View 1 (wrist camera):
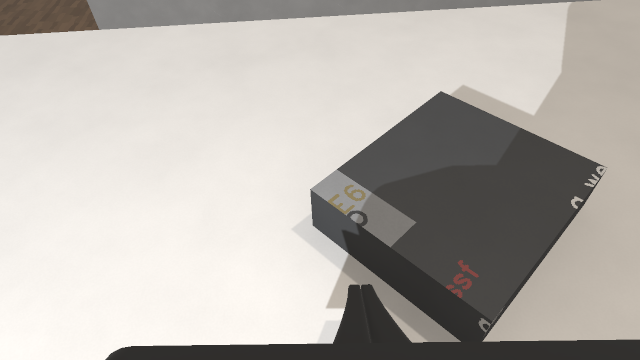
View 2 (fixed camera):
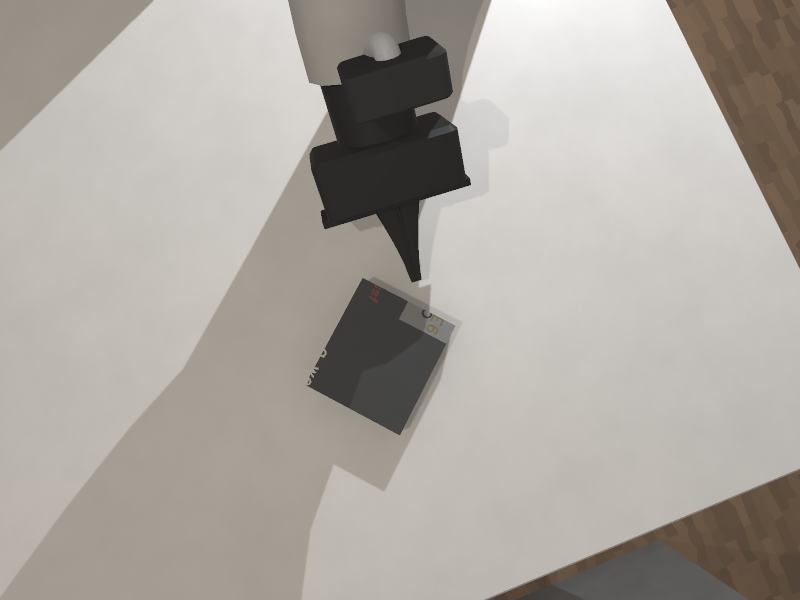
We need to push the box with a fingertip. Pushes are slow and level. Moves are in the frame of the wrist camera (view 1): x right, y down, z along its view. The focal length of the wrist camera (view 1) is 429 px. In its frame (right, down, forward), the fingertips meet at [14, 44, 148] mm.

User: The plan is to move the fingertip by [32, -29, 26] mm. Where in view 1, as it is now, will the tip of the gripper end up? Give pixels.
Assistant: [433, 217]

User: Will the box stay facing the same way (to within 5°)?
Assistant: Yes

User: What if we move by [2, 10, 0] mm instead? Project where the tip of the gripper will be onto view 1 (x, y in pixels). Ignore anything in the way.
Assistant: [366, 335]

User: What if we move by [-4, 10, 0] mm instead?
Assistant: [349, 337]

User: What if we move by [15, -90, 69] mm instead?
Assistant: [376, 88]
